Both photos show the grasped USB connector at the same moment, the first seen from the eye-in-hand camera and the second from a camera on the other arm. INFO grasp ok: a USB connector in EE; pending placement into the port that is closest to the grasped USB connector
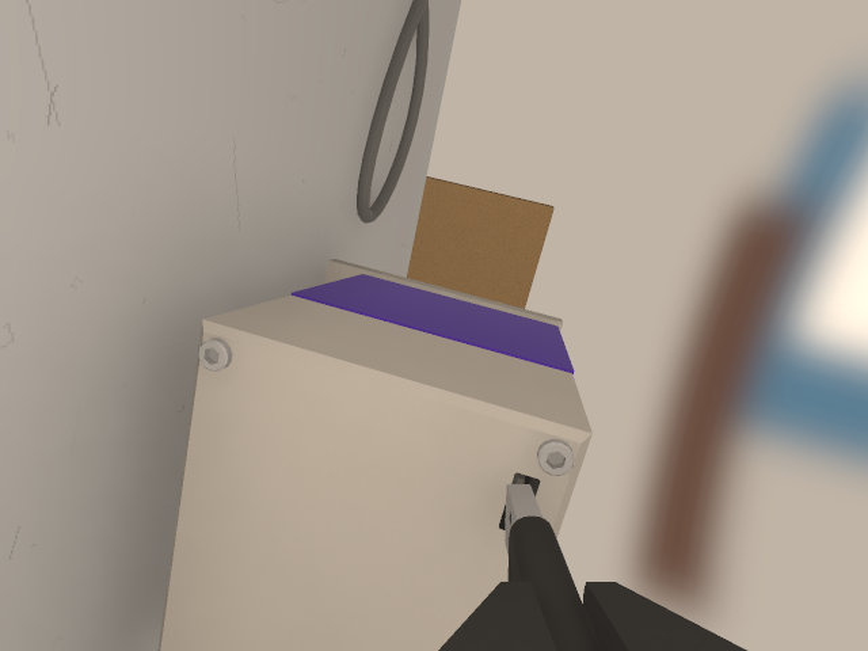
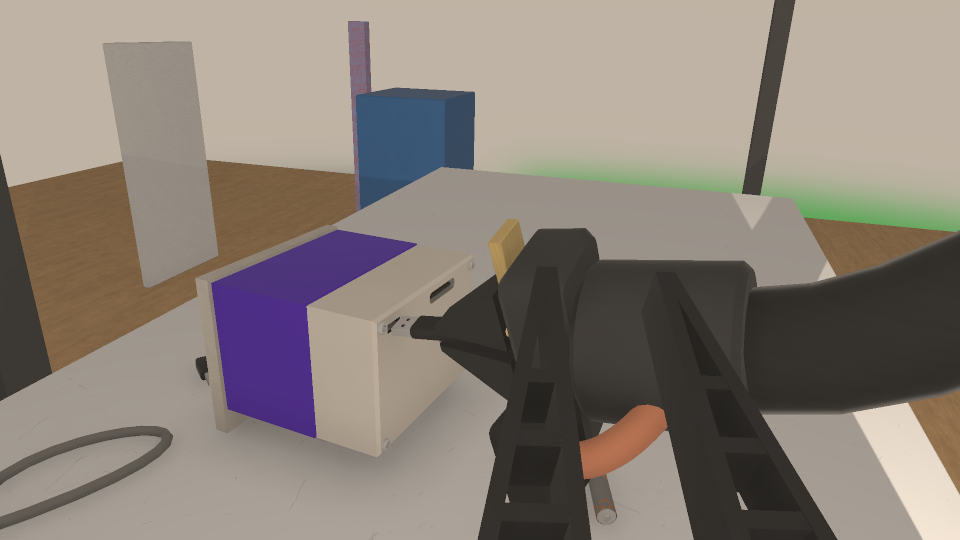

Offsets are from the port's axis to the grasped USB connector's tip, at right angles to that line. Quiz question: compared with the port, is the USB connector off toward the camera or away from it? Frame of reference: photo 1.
Away from it
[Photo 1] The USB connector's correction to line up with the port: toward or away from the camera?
Toward
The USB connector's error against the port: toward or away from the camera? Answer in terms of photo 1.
Away
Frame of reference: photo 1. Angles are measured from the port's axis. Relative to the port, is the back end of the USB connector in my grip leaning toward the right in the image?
Yes
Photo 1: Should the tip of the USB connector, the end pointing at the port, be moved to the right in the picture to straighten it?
Yes
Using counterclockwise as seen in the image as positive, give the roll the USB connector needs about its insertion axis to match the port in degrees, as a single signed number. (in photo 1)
-14
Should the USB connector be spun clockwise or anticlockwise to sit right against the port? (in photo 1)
clockwise
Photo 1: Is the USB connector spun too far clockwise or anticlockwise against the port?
anticlockwise
